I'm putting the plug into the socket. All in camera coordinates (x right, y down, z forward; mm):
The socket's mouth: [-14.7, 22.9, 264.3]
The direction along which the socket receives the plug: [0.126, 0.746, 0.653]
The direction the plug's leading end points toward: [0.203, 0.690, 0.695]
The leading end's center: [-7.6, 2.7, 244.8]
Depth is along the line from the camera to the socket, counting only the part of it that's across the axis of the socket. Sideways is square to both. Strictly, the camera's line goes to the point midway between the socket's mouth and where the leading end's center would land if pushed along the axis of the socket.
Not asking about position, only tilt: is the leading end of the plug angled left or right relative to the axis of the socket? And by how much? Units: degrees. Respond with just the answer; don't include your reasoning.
5 degrees right
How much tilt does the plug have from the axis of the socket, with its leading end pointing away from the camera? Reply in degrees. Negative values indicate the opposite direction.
3
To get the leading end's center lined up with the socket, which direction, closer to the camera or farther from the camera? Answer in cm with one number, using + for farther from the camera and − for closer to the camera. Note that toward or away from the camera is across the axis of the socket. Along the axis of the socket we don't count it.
0.3
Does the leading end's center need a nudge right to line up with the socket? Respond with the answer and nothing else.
No
